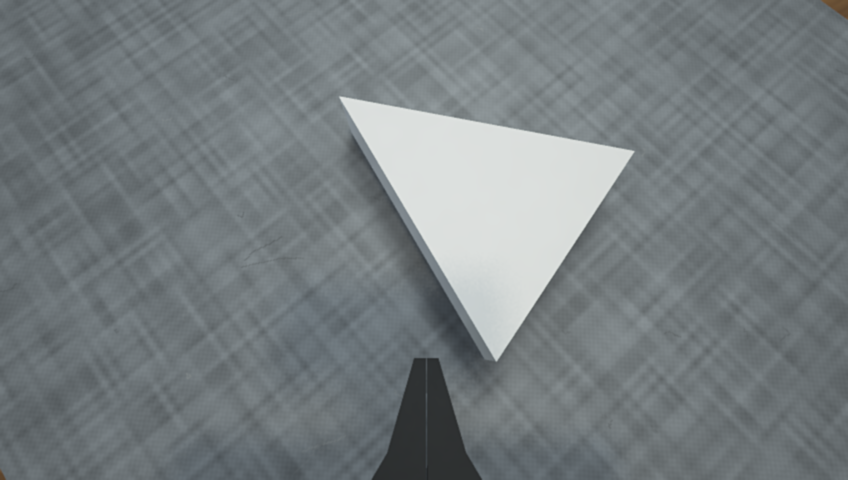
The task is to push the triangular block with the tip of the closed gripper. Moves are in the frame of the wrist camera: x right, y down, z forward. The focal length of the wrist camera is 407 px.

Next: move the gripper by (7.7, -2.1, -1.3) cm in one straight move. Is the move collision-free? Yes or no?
No
